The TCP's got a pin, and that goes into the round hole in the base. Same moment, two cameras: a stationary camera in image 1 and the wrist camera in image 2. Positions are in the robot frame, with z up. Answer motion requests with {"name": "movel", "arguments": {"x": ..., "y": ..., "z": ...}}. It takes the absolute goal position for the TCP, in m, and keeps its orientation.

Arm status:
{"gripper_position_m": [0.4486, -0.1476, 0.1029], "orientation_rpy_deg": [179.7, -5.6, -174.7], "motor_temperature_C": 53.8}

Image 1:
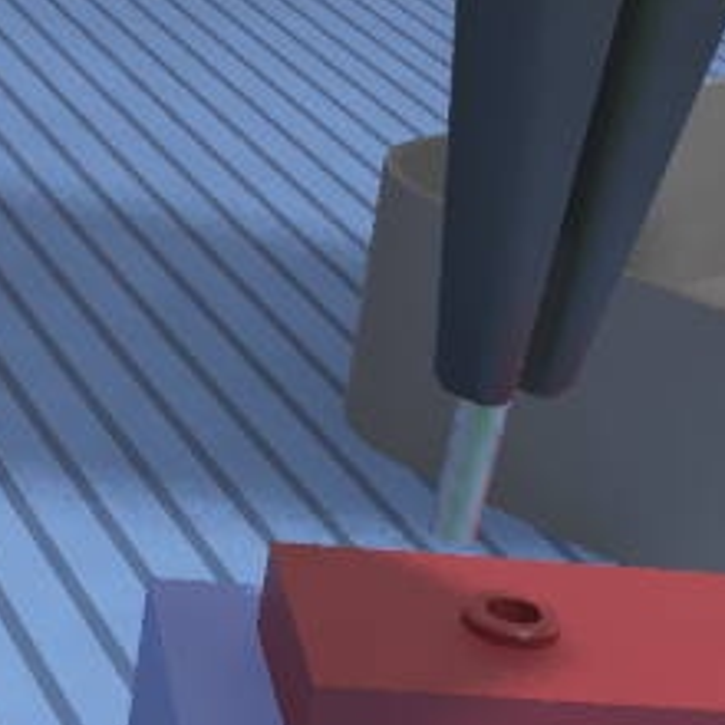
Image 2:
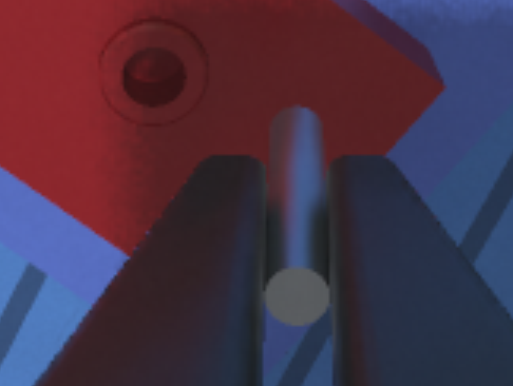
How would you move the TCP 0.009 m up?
{"name": "movel", "arguments": {"x": 0.4486, "y": -0.1476, "z": 0.1119}}
